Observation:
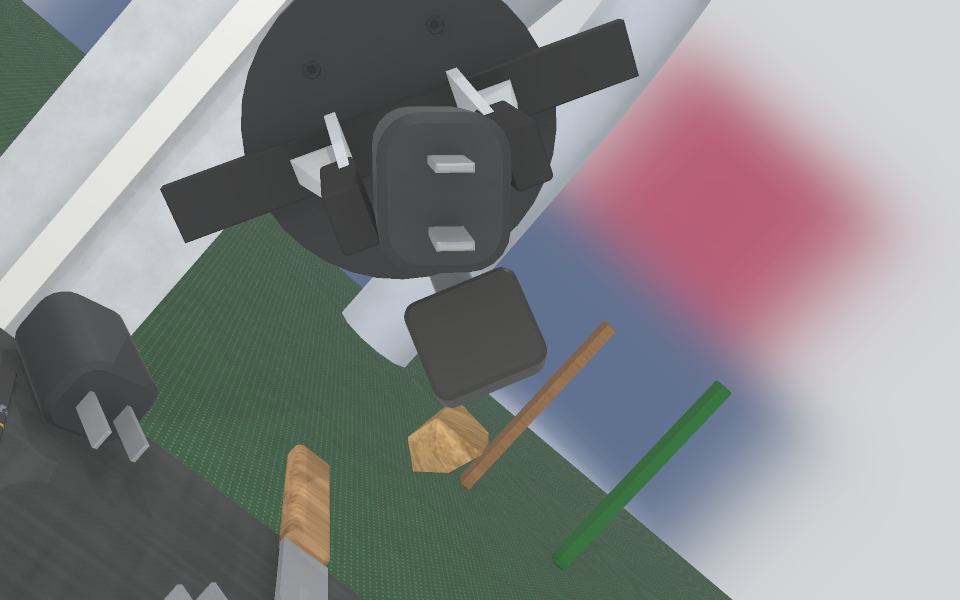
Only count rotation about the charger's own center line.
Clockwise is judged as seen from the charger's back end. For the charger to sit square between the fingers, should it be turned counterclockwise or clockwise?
Clockwise
